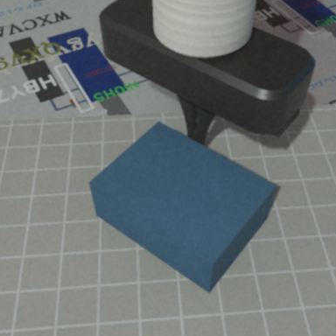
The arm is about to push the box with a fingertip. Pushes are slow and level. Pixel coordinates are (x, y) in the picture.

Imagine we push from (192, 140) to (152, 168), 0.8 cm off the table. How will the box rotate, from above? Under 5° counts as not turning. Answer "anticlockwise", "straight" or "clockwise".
anticlockwise

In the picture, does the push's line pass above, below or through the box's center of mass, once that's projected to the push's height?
Above it

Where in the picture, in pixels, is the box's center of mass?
(182, 201)

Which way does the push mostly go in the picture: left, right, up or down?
left
